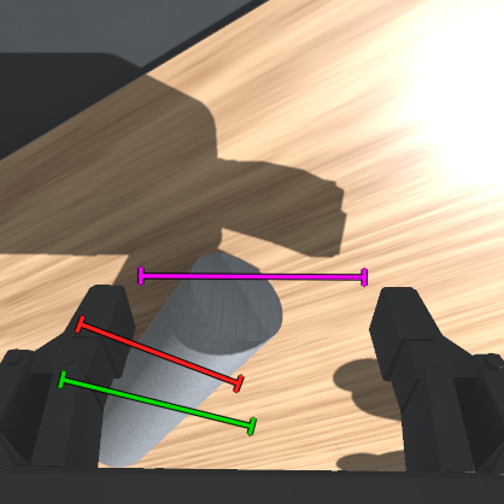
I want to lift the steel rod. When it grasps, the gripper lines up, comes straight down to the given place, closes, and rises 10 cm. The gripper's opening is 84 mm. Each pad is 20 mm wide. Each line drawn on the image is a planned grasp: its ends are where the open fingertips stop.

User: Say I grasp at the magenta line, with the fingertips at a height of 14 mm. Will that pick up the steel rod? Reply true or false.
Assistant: false
